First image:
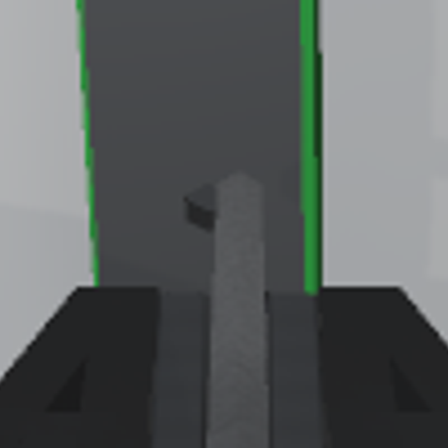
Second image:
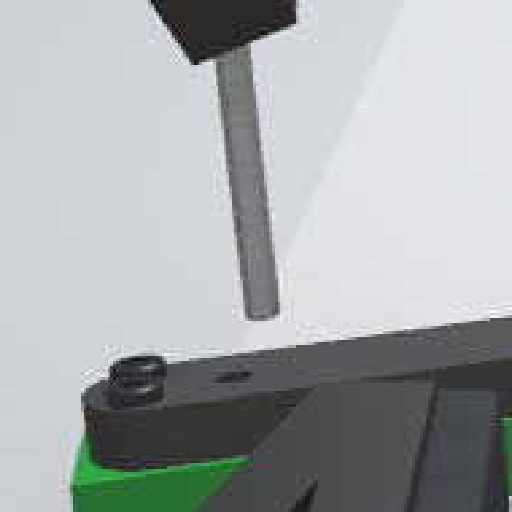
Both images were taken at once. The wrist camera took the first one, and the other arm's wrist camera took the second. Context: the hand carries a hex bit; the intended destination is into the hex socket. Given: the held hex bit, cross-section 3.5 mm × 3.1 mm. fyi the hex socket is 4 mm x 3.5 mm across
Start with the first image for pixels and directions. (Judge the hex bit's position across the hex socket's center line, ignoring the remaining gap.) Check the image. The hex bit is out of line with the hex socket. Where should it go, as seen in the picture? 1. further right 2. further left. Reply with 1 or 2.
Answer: 2
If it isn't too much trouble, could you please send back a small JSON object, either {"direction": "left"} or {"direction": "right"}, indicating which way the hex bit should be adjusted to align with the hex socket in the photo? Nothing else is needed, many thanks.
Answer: {"direction": "left"}
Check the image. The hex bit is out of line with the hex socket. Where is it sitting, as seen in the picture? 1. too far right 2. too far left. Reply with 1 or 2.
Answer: 1
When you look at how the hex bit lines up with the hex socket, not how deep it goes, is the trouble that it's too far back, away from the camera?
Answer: No
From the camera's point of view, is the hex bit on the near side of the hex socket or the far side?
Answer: The near side.
